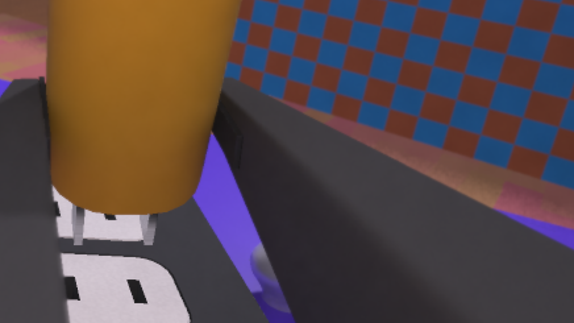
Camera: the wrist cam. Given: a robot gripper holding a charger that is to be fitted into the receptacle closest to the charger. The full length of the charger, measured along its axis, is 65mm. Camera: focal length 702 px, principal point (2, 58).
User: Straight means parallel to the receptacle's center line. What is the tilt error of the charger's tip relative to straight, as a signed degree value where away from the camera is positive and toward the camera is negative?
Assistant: +22°
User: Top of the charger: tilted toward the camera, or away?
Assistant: Toward
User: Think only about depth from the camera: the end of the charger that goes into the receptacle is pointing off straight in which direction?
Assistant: Away from the camera
